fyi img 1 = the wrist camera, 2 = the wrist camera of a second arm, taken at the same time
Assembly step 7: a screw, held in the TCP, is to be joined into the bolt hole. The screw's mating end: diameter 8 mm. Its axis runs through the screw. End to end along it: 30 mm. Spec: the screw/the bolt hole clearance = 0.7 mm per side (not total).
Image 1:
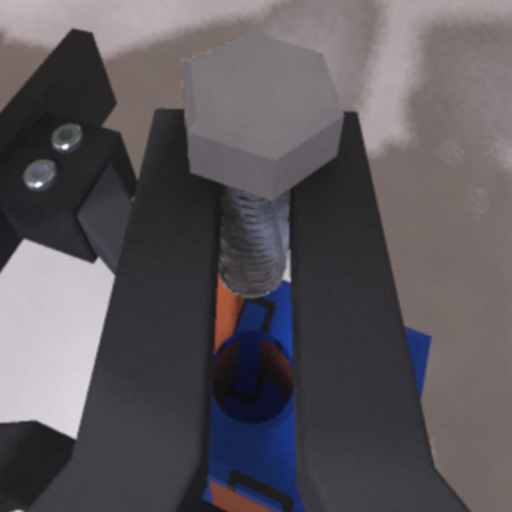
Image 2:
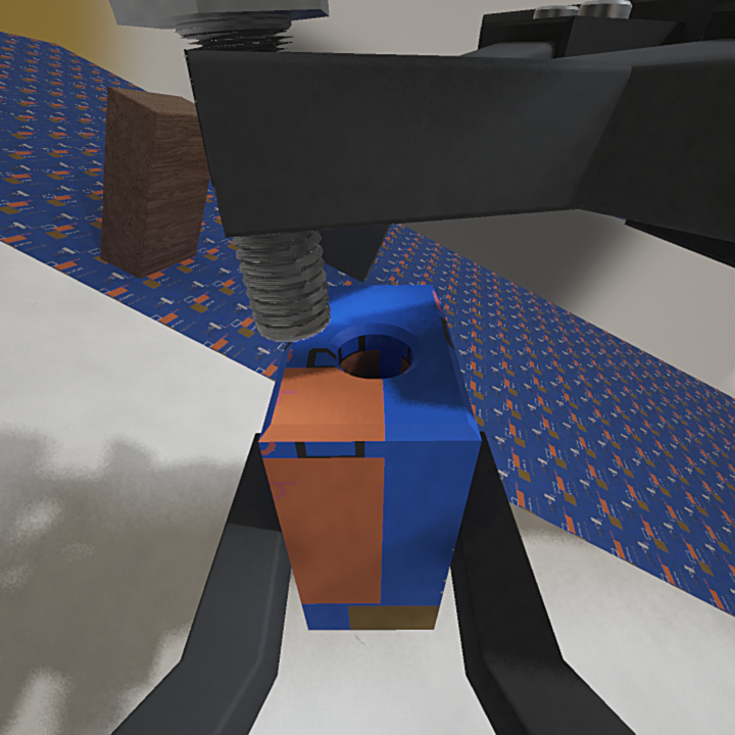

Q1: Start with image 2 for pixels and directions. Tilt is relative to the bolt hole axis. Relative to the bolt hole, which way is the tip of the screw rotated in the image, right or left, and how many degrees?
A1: Right, 3 degrees

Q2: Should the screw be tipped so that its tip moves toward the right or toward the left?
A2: Its tip should move toward the left.
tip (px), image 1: (251, 265)
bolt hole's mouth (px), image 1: (252, 371)
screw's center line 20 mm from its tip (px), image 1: (256, 157)
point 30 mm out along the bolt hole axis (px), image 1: (256, 239)
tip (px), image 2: (294, 322)
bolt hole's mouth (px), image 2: (374, 348)
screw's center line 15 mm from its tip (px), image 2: (262, 165)
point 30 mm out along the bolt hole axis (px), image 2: (375, 18)
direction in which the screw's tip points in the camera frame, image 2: [0.06, 0.78, 0.62]
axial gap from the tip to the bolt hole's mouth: 6 mm
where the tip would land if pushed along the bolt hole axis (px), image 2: (300, 366)
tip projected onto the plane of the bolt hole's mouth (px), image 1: (250, 287)

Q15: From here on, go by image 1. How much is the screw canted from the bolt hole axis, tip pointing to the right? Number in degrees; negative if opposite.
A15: -1

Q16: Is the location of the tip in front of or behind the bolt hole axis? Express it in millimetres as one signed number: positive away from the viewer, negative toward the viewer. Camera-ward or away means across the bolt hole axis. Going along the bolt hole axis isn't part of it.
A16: 9

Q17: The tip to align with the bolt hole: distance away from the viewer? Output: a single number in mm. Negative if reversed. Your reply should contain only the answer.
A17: -9
